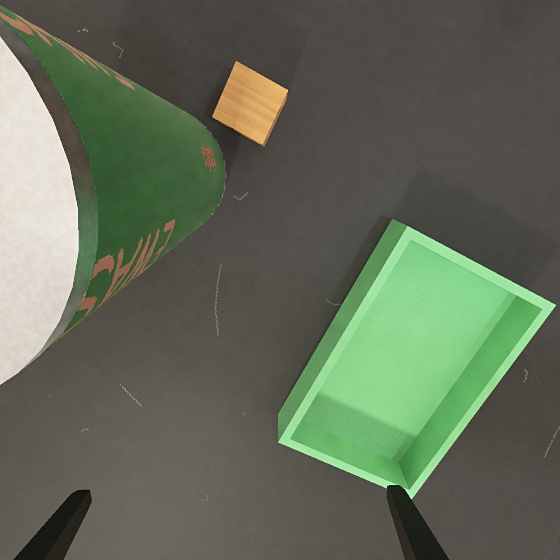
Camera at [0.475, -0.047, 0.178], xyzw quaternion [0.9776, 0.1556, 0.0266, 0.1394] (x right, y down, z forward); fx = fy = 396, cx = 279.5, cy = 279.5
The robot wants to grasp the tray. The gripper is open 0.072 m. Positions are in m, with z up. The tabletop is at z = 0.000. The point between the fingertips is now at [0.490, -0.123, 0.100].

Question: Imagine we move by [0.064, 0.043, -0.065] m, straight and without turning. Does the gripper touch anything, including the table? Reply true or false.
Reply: false
